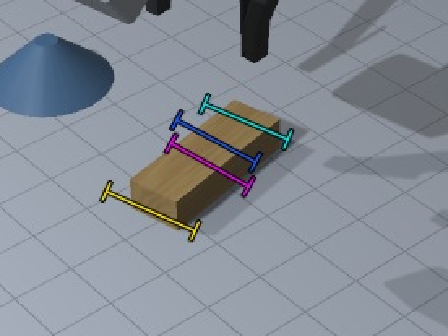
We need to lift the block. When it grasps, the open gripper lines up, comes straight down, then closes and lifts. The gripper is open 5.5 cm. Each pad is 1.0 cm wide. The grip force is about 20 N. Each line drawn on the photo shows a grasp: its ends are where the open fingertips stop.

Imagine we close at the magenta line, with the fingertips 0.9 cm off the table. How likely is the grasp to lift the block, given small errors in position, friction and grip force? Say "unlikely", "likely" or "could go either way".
likely
